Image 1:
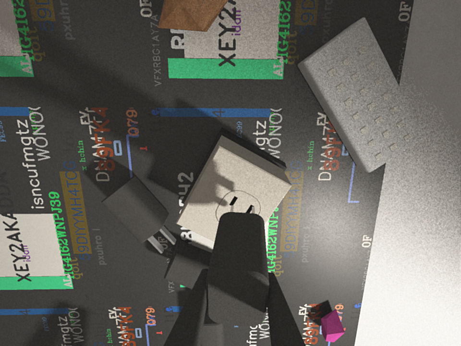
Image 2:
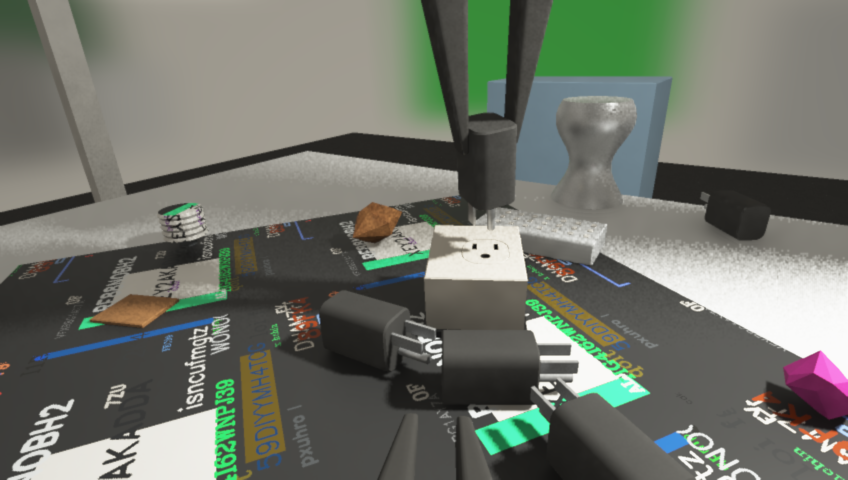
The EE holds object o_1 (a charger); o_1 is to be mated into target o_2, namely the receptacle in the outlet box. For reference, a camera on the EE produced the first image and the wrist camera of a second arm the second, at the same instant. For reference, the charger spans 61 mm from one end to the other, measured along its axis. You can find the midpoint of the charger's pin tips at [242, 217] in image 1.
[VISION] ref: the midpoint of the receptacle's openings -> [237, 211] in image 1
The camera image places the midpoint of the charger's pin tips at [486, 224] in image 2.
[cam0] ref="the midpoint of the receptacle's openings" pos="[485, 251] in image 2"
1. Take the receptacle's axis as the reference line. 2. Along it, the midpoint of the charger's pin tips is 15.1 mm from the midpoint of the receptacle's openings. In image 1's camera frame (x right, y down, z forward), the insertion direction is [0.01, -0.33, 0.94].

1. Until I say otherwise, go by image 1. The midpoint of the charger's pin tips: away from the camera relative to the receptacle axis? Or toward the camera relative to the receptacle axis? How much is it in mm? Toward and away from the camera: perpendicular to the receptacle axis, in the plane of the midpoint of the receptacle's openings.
Toward, 3.9 mm

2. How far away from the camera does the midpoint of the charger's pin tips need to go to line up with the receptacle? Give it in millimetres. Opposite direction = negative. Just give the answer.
3.9

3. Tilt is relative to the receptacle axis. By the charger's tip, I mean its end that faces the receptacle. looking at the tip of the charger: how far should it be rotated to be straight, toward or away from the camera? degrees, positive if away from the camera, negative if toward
+3°

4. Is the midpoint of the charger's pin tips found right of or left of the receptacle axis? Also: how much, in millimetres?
Right, 2.7 mm

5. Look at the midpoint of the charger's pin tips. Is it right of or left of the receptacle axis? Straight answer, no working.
Right

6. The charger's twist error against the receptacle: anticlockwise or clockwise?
The twist error is anticlockwise.
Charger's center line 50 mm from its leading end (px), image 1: [237, 280]
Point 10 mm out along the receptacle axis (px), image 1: [238, 218]
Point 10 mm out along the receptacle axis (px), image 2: [485, 235]
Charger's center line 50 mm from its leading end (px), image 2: [485, 141]
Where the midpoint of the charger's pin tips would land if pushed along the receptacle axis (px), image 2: [485, 247]
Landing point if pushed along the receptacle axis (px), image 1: [241, 206]
